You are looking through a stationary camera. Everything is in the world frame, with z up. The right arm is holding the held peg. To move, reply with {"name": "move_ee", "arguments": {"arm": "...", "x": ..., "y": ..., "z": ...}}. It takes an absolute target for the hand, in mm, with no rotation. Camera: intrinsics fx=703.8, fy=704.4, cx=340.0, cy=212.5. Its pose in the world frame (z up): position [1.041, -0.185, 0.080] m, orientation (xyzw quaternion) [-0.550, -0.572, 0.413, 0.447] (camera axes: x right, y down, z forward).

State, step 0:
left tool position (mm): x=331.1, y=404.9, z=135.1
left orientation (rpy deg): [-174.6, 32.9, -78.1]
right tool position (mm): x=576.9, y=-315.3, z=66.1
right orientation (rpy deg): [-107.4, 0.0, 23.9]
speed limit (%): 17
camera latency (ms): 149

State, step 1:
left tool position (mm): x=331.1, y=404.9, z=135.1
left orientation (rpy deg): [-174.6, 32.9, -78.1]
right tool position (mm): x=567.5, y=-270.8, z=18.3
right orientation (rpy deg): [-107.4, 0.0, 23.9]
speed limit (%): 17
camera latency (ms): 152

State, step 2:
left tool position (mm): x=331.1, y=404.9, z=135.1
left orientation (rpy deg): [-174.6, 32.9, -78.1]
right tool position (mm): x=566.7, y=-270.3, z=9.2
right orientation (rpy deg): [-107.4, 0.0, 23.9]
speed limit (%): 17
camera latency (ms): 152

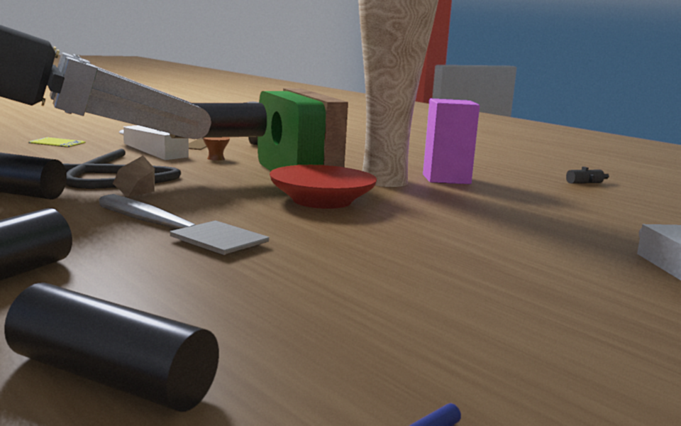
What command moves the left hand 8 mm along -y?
{"name": "move_ee", "arguments": {"arm": "left", "x": 331.1, "y": 396.9, "z": 135.1}}
